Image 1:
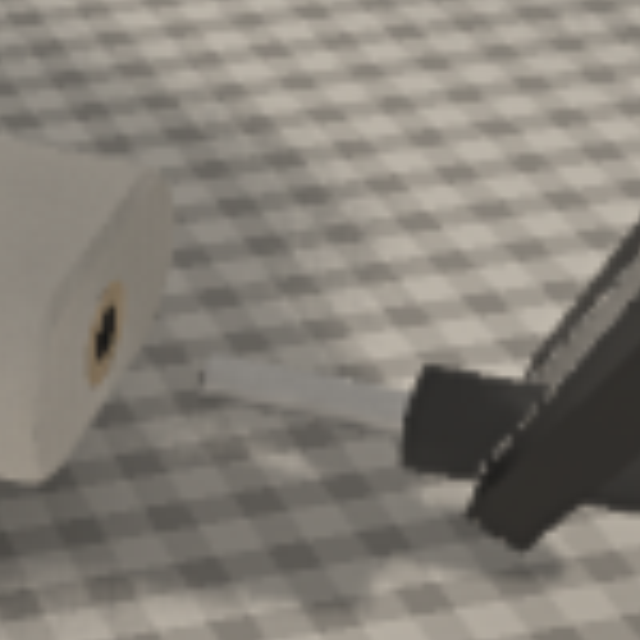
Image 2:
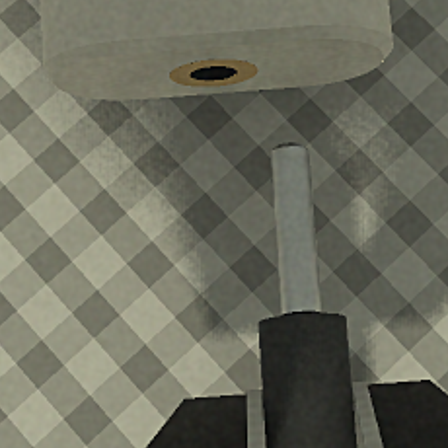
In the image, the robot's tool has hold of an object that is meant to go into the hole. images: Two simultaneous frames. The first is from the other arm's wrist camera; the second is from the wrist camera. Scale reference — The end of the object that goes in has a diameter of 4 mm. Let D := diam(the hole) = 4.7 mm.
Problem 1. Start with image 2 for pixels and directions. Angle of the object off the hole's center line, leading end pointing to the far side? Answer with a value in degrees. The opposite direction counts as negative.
2
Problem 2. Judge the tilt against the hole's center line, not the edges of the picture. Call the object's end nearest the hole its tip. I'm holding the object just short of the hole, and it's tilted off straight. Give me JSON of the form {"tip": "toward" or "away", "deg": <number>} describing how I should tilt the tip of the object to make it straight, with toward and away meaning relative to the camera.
{"tip": "toward", "deg": 2}
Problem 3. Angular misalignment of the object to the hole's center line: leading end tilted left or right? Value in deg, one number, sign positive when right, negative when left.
1
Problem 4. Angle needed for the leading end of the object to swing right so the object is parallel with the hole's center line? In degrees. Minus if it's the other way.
-1
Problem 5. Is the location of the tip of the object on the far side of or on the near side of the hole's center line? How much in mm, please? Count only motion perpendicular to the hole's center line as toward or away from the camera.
far side, 6.8 mm
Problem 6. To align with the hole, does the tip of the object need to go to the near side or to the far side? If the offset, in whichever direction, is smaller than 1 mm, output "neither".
near side
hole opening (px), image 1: [105, 333]
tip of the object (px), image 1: [203, 375]
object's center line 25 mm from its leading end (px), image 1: [502, 433]
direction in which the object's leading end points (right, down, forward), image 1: [-0.90, -0.22, 0.39]
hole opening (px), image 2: [213, 73]
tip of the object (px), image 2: [289, 146]
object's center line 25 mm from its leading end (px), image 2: [307, 391]
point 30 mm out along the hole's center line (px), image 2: [234, 379]
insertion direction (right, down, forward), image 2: [-0.07, -0.97, 0.25]
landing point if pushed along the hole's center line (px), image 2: [284, 87]
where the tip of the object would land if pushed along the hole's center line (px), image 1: [131, 359]
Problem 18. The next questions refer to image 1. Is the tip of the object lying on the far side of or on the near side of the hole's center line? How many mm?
far side, 9.7 mm
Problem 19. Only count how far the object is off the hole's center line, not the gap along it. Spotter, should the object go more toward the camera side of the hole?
Yes
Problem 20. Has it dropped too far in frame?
Yes
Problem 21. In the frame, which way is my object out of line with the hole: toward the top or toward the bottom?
bottom
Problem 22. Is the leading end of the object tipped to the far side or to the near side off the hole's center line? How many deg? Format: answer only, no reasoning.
far side, 2°
